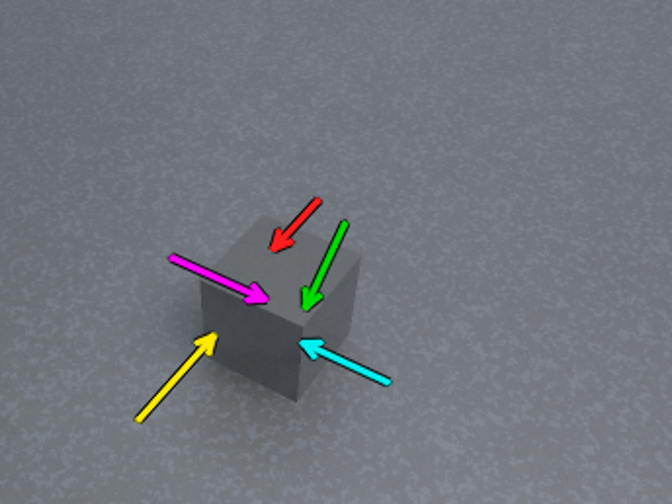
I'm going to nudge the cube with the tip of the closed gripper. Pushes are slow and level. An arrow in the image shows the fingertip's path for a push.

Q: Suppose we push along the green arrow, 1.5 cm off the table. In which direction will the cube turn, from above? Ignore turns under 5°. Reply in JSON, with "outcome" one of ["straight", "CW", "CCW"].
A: {"outcome": "CW"}
